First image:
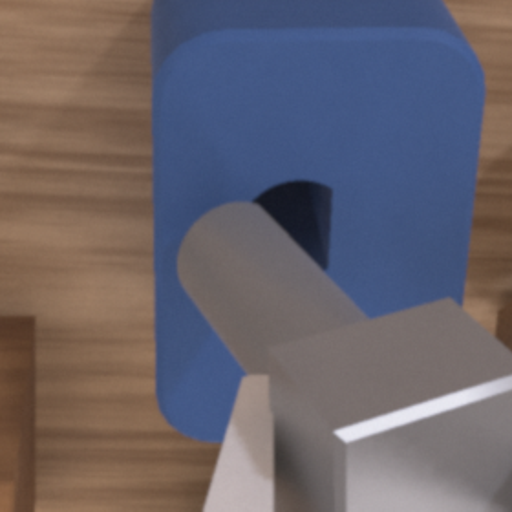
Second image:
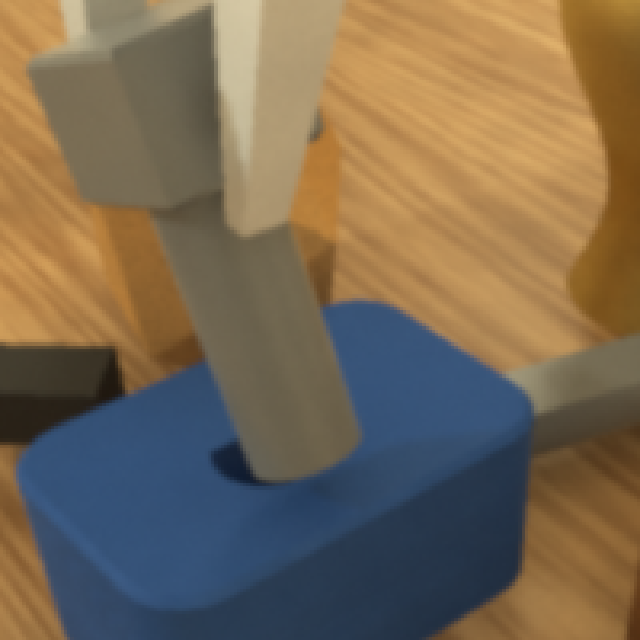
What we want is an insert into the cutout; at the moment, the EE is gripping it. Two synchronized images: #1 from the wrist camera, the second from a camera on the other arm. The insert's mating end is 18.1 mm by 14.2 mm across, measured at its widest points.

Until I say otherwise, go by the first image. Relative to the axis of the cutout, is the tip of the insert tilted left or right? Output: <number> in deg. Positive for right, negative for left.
-19
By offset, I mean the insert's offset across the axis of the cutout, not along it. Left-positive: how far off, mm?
11.1 mm
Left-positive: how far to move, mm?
-11.1 mm
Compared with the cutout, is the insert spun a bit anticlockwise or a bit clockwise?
anticlockwise
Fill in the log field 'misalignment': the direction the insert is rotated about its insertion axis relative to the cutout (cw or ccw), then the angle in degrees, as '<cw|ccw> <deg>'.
ccw 2
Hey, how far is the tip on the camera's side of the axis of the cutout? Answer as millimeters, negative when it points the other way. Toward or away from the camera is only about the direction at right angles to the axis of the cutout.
1.8
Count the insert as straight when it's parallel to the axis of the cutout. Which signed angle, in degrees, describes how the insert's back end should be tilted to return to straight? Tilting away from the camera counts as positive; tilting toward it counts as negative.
+2°
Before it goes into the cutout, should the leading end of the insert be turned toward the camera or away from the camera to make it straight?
toward
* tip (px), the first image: (231, 254)
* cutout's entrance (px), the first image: (296, 230)
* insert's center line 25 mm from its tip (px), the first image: (298, 333)
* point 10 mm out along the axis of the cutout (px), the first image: (304, 265)
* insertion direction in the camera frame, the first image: [-0.10, -0.39, 0.91]
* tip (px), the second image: (306, 450)
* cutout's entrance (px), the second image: (267, 449)
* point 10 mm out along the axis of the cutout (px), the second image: (262, 398)
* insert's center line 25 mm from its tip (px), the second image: (249, 298)
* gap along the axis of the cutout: 6.4 mm
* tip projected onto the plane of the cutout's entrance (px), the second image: (309, 482)
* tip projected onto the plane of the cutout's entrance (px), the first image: (228, 232)
